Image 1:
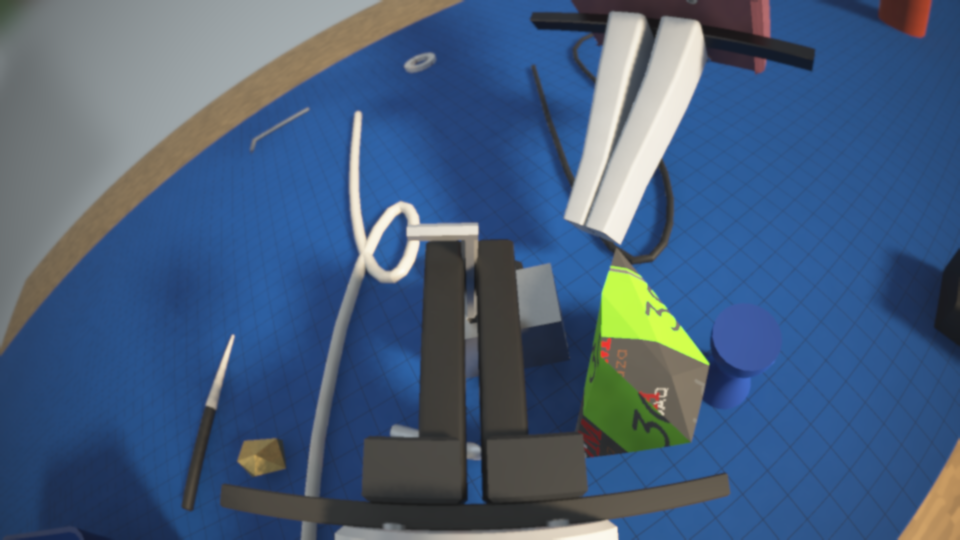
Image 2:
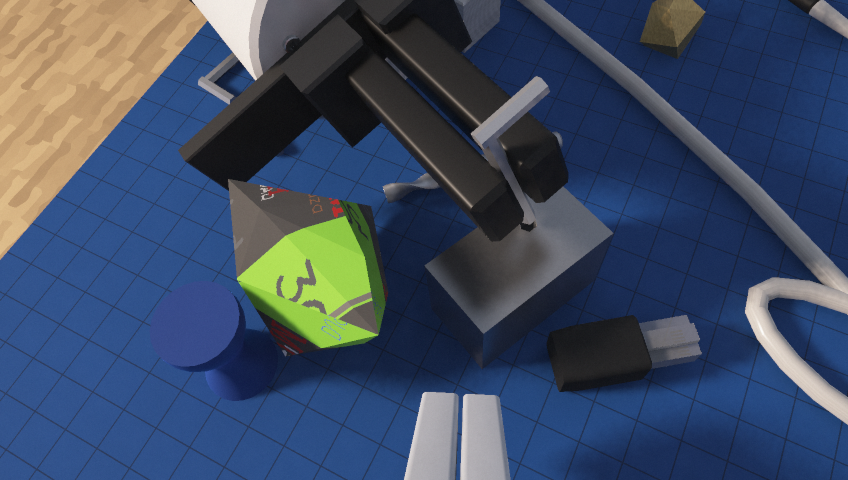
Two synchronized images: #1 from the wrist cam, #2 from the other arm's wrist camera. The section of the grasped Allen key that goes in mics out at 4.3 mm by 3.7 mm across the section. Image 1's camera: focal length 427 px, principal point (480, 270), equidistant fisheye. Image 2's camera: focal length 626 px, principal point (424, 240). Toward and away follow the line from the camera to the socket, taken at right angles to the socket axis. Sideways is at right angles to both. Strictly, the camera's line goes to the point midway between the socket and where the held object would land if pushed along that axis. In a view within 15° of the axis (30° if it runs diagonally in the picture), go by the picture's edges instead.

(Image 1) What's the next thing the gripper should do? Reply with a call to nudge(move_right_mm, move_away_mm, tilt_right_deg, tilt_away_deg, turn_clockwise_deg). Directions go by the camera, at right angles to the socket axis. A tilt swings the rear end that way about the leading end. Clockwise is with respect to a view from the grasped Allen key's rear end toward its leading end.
nudge(0.0, 0.0, -13, 11, -2)
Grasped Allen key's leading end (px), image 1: (470, 313)
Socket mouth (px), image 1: (473, 317)
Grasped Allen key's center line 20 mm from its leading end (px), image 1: (470, 282)
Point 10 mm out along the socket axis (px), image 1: (464, 302)
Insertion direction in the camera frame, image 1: [0.27, 0.59, 0.76]
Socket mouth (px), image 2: (527, 223)
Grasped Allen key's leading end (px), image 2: (528, 217)
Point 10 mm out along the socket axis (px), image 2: (530, 204)
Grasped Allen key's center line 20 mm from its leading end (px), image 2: (512, 185)
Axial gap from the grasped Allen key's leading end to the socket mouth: 3 mm
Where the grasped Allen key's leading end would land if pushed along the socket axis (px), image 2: (527, 223)
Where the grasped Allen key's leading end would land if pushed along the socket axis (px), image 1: (473, 317)

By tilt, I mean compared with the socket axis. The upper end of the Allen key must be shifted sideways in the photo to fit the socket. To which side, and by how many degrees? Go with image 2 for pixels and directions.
Right, 15°
